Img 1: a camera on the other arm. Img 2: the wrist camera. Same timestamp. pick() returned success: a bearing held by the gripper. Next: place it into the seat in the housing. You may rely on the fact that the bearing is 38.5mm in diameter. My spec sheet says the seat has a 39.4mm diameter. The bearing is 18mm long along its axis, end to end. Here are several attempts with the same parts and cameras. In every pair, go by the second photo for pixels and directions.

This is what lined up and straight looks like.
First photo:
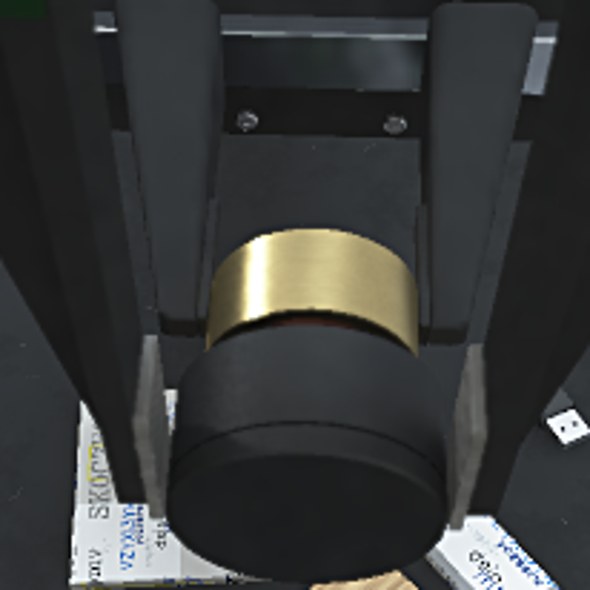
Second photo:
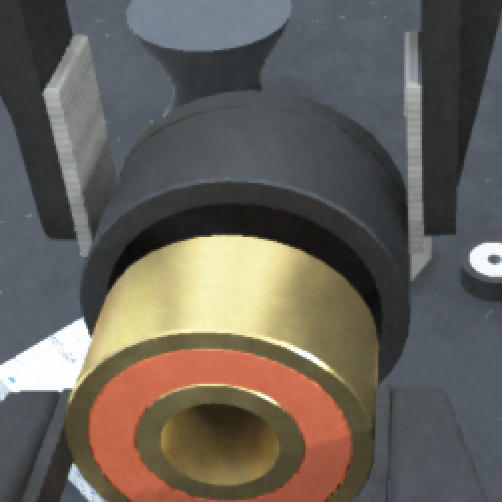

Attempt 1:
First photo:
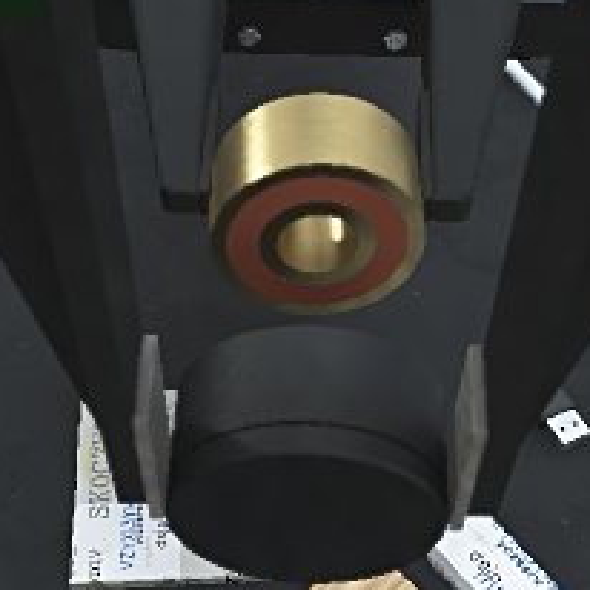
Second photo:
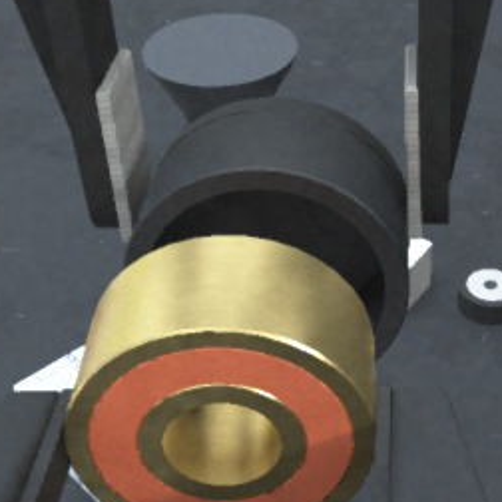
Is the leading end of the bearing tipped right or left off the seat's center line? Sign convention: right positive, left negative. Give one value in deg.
-4
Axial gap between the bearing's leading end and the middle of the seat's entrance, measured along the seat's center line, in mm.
27 mm

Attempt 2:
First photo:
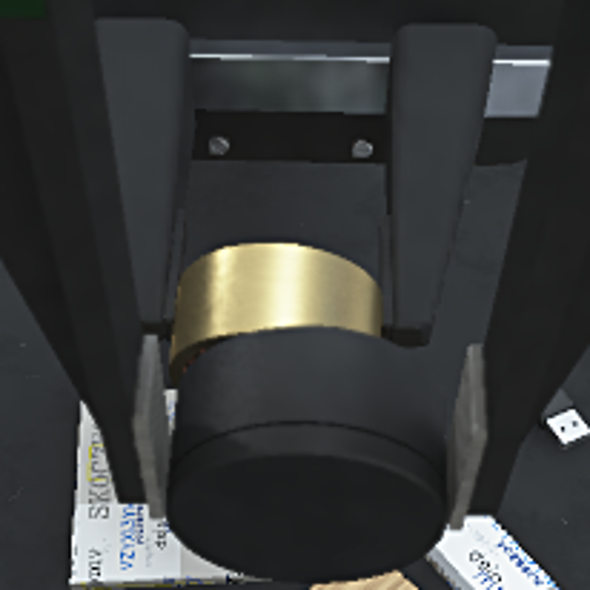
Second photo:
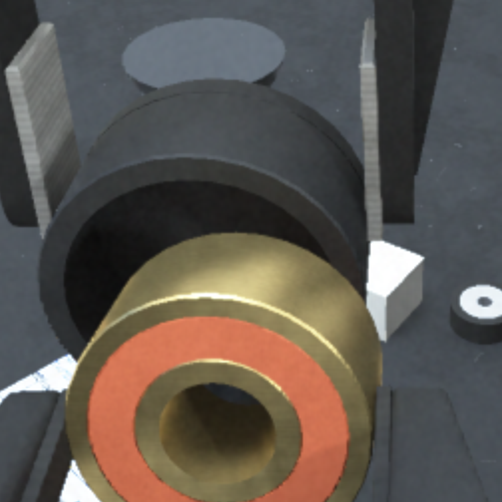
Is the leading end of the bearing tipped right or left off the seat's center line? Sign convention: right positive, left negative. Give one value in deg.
4
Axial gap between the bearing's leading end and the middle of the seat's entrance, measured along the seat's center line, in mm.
8 mm

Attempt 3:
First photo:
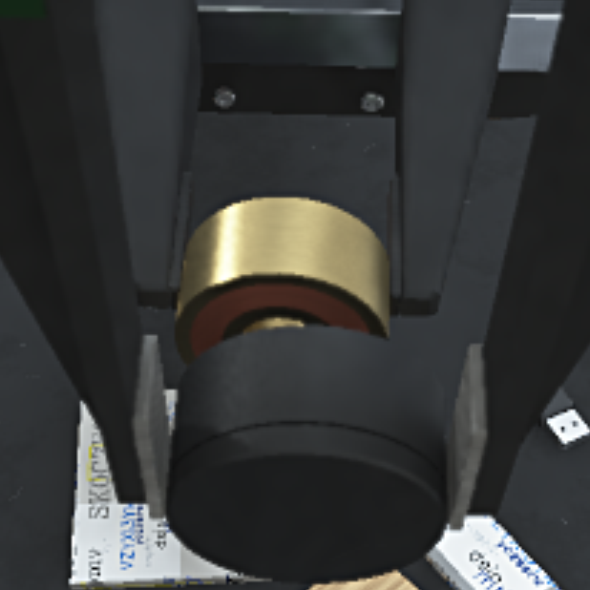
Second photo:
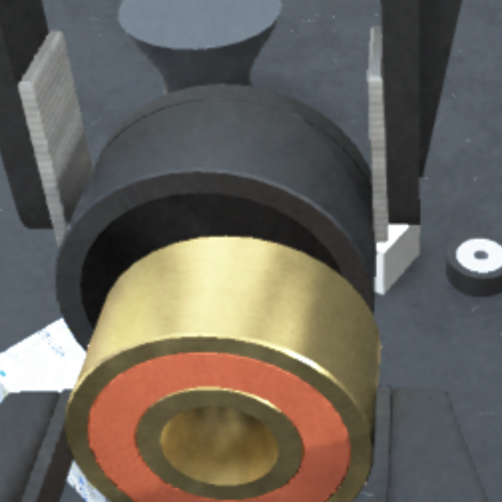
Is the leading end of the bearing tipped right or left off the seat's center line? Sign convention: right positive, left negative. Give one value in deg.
1
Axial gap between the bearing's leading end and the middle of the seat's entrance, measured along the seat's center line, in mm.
11 mm

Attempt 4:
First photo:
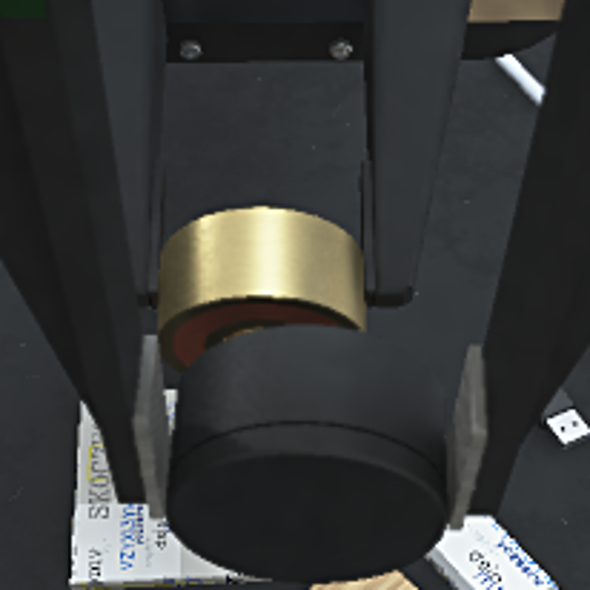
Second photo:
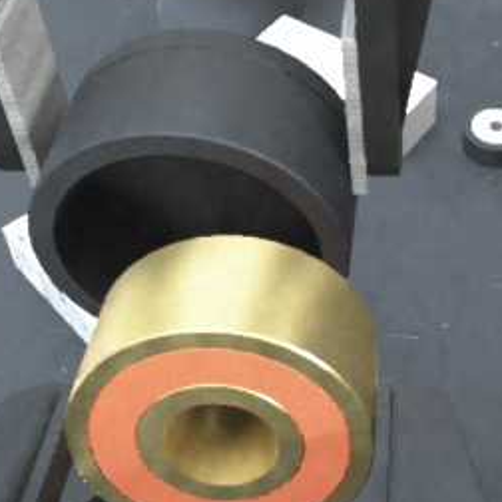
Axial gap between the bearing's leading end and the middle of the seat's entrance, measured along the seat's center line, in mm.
14 mm
